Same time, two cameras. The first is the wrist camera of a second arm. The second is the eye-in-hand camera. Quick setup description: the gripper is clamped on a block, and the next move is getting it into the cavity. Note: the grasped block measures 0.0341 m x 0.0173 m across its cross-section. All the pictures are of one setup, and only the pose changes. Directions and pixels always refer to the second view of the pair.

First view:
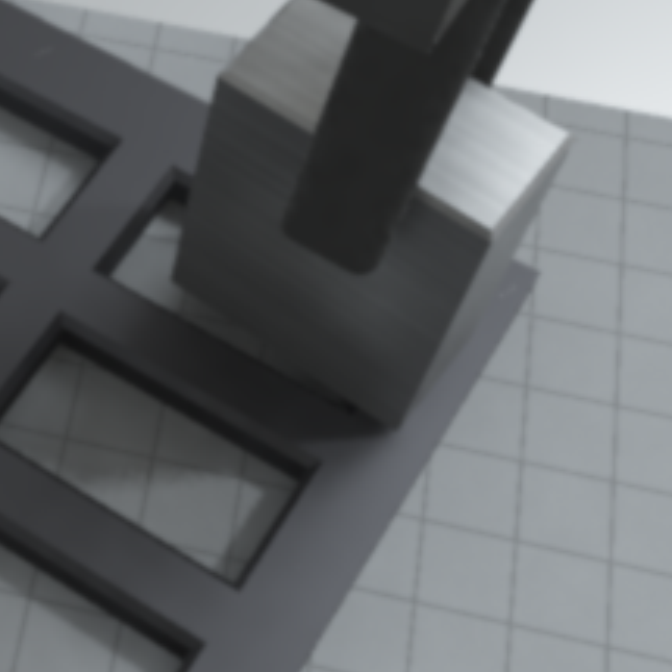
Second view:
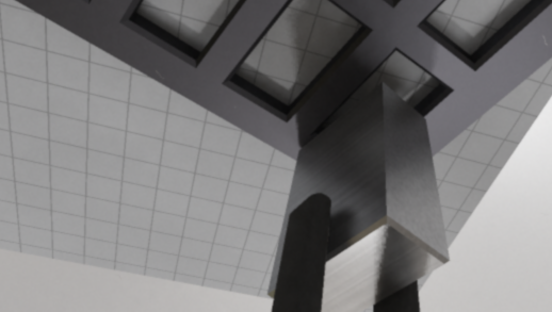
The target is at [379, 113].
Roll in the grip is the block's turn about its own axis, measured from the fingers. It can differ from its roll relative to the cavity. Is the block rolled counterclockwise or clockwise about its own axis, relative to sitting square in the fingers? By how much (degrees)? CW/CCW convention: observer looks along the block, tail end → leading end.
5.2° clockwise

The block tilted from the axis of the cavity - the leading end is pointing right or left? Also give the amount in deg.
1.8° right

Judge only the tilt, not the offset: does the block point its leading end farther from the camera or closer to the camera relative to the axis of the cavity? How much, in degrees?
0.9° farther

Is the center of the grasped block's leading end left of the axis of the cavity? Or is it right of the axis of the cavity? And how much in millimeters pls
5 mm left
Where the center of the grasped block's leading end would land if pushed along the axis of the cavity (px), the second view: [360, 132]

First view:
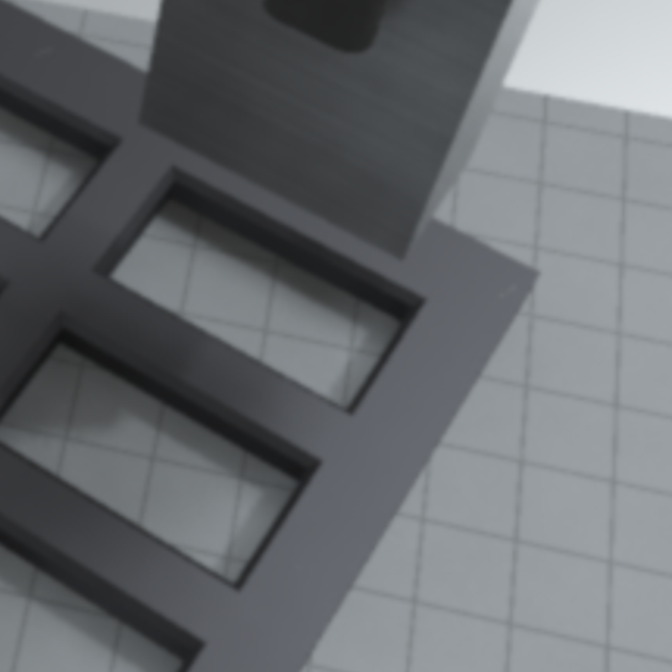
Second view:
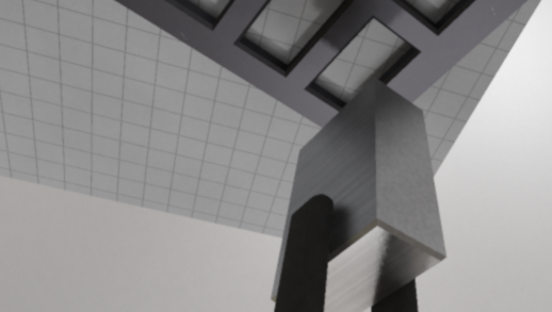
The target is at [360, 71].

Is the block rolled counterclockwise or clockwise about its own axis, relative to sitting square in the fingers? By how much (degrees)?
0.0°

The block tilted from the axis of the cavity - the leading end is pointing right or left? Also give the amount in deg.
0.0°

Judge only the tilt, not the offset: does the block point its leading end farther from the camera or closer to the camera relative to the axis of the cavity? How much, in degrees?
0.0°

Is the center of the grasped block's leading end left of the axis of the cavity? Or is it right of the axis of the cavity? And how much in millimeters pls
0 mm
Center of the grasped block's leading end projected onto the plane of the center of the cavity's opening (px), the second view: [360, 71]

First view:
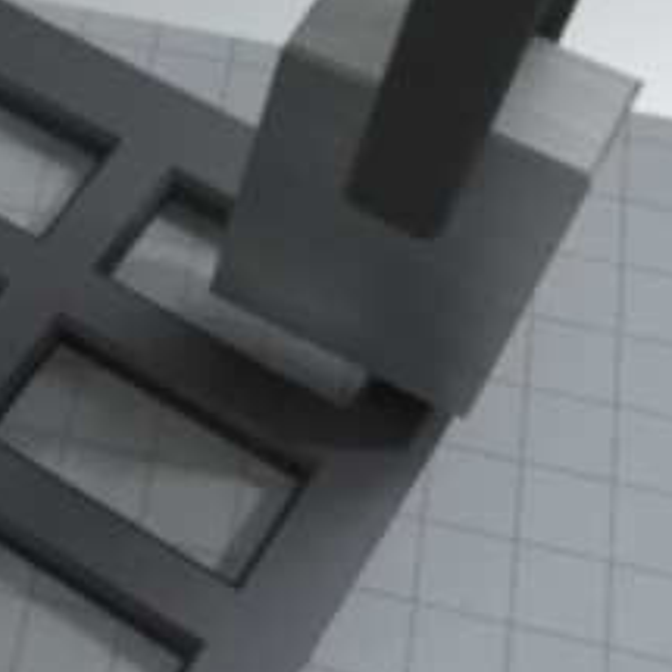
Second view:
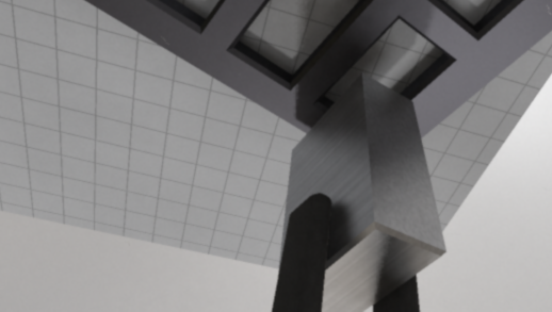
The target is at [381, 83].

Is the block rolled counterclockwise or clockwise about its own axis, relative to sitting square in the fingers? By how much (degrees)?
2.7° counterclockwise

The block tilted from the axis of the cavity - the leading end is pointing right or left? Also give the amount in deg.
3.7° left

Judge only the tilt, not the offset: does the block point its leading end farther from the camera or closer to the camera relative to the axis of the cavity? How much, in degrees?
2.6° closer

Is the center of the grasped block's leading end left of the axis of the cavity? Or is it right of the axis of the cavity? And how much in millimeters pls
9 mm left
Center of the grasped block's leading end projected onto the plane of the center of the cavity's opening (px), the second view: [351, 110]

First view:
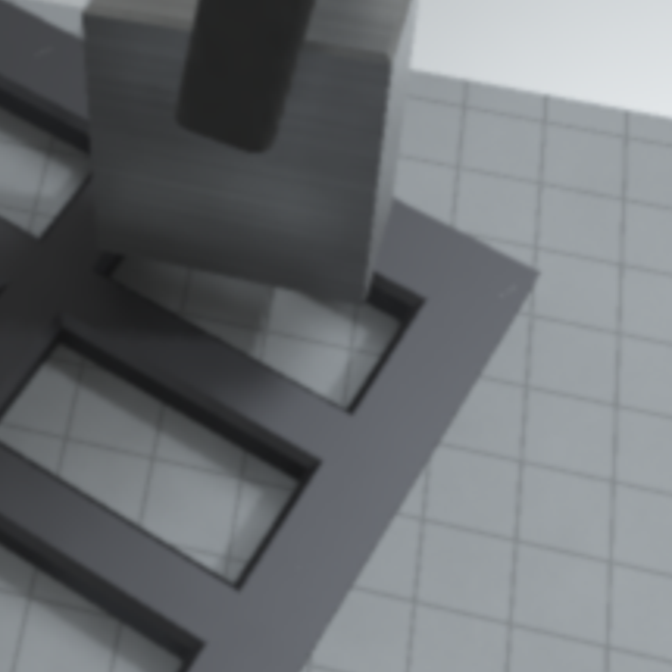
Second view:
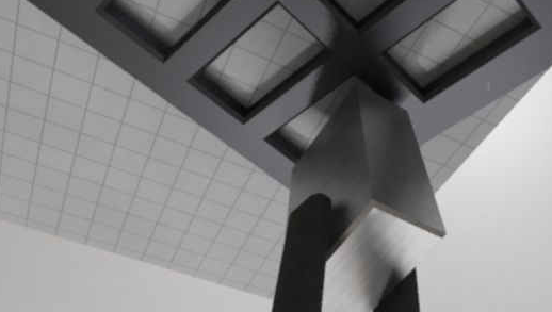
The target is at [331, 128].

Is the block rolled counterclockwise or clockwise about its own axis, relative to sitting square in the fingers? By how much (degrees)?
5.1° counterclockwise

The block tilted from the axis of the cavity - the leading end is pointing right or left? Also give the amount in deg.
4.7° left

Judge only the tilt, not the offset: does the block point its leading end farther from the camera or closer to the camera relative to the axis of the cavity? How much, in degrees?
7.0° farther

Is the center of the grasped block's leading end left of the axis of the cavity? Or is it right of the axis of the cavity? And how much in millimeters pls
5 mm right
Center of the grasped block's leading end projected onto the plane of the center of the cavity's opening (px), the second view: [349, 126]

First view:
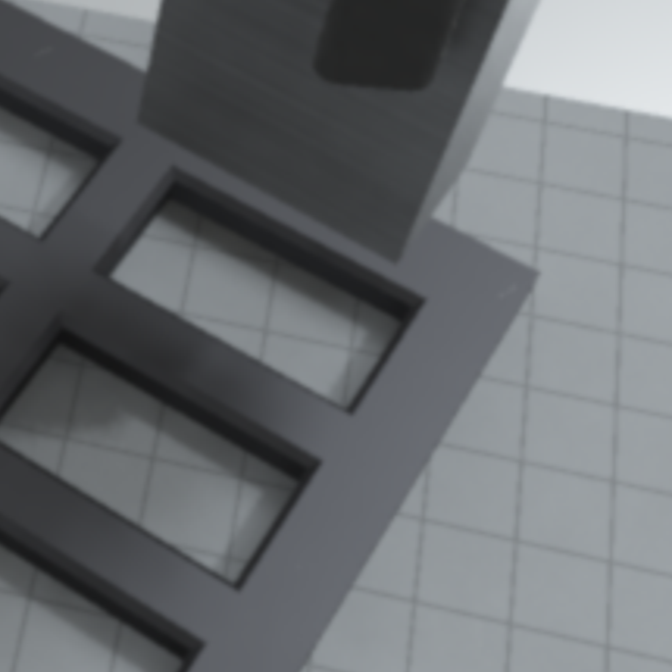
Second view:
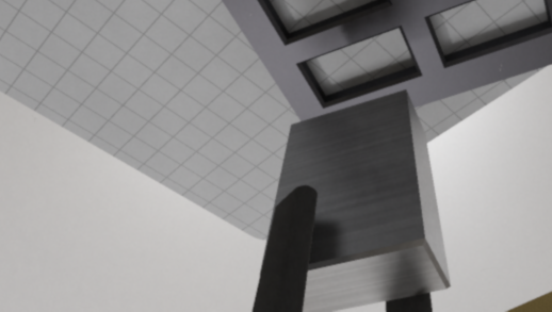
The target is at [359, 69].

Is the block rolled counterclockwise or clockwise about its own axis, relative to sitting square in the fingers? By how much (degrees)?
28.8° clockwise

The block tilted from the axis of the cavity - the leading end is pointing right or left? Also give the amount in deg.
0.3° left

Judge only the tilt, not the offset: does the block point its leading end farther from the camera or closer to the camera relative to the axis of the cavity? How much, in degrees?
0.9° closer

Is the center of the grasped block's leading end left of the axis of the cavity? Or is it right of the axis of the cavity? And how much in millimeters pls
0 mm
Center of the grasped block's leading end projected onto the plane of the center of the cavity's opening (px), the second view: [360, 69]
